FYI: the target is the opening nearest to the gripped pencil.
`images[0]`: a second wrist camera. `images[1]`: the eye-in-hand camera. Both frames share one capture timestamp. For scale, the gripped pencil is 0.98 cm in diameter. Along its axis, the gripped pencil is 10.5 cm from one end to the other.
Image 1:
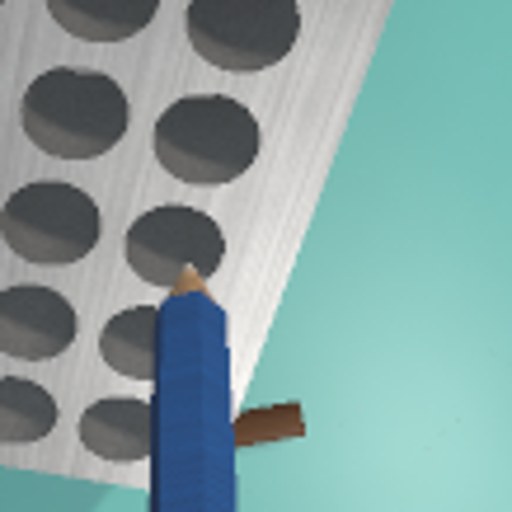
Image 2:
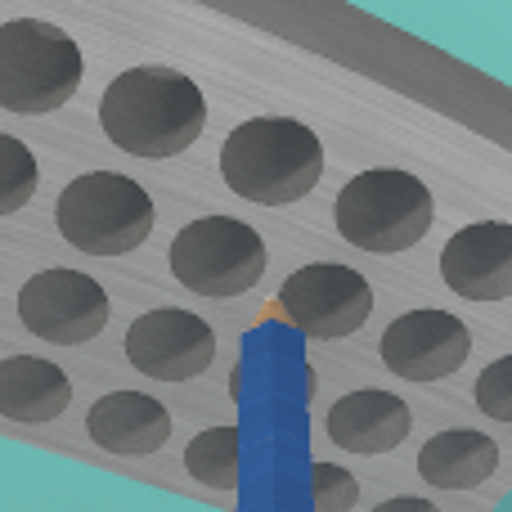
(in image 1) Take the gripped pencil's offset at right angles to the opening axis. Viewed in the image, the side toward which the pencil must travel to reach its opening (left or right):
Right
